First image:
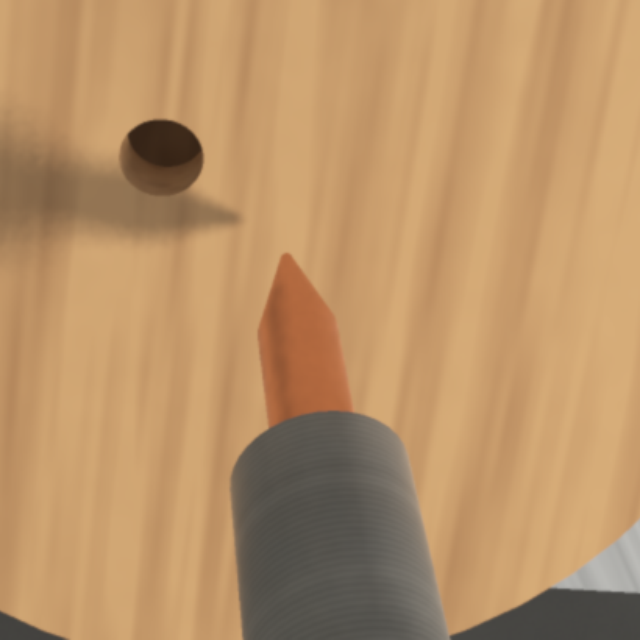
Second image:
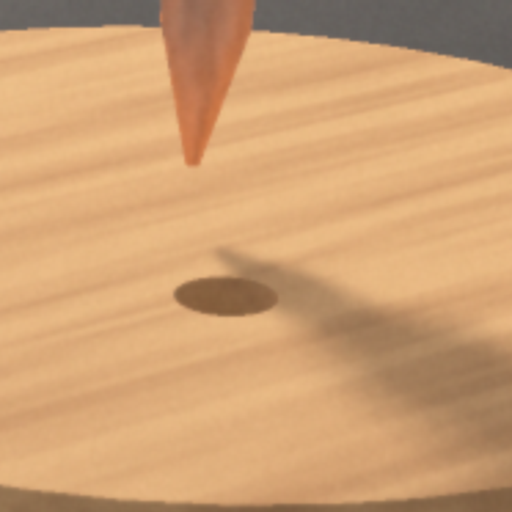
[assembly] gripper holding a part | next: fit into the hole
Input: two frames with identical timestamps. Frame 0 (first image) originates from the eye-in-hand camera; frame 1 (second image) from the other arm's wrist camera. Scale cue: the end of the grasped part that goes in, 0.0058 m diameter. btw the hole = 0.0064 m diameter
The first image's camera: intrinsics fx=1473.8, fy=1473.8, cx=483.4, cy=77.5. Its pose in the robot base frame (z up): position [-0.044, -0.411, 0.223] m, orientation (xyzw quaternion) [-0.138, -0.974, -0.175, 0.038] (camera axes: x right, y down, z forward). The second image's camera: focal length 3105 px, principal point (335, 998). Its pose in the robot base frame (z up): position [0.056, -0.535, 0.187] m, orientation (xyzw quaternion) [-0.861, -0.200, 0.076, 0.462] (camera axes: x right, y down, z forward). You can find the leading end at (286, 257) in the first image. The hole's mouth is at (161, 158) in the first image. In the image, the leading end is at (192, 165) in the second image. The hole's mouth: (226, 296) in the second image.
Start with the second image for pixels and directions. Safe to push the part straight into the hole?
No. Tilt the part's back end 4° left and 12° towards the camera, pivoting on its leading end. Move the part 2.4 mm right and 11.4 mm towards the camera. Then slide it straight in.
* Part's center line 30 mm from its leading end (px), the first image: (334, 565)
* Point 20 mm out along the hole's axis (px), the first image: (136, 276)
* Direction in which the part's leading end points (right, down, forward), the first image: [-0.21, -0.51, 0.83]
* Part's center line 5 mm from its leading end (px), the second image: (200, 84)
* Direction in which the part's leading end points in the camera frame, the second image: [-0.12, 0.92, 0.37]
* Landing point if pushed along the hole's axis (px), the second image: (190, 227)
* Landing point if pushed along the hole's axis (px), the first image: (286, 234)
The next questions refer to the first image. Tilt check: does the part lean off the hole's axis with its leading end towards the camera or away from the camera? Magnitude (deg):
Towards, 11°
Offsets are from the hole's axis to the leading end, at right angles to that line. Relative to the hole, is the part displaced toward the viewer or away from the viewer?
Away from the viewer
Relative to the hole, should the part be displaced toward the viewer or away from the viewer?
Toward the viewer
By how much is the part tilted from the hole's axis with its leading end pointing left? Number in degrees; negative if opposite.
7
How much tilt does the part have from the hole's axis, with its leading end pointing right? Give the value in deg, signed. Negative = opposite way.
-7
